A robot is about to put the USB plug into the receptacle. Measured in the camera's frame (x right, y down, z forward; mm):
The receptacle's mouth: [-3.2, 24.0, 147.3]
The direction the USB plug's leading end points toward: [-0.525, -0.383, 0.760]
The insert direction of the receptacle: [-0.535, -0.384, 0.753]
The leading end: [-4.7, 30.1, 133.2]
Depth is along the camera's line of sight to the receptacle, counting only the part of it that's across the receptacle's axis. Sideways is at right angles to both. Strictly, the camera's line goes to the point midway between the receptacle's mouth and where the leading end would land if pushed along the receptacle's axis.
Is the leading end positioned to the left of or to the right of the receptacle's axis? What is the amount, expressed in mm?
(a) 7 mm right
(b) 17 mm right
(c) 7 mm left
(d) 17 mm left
c
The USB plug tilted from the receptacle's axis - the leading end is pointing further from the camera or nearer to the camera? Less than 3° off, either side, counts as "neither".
neither
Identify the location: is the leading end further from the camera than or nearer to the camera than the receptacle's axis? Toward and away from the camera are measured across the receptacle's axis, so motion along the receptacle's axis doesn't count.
nearer
